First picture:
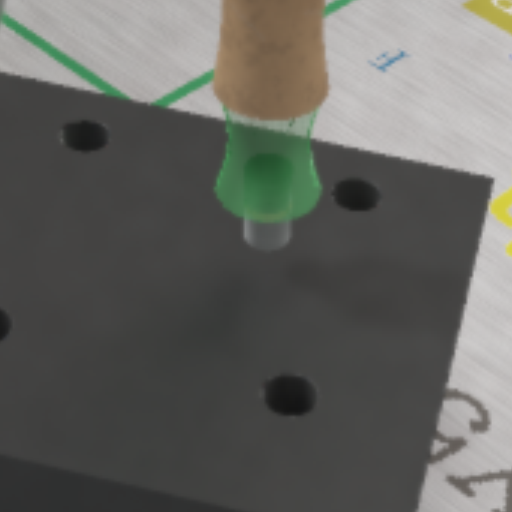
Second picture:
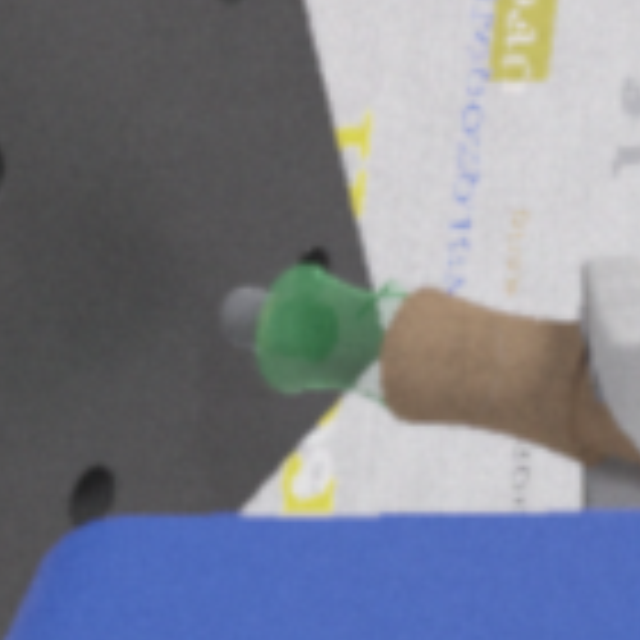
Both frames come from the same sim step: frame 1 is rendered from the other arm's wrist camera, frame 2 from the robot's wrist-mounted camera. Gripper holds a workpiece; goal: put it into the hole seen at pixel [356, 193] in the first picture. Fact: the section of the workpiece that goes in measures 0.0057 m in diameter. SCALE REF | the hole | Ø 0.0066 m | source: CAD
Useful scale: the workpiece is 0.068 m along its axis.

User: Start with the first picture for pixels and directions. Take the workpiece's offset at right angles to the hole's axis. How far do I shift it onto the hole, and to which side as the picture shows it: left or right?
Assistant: 10.8 mm to the right
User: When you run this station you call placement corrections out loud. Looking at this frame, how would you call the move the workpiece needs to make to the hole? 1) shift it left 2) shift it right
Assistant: 2
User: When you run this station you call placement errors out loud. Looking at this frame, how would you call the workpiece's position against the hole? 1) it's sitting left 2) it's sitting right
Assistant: 1
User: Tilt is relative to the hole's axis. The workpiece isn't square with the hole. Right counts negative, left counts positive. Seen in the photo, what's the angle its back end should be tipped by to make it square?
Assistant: -2°
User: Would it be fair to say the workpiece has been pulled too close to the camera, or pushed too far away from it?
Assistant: pulled
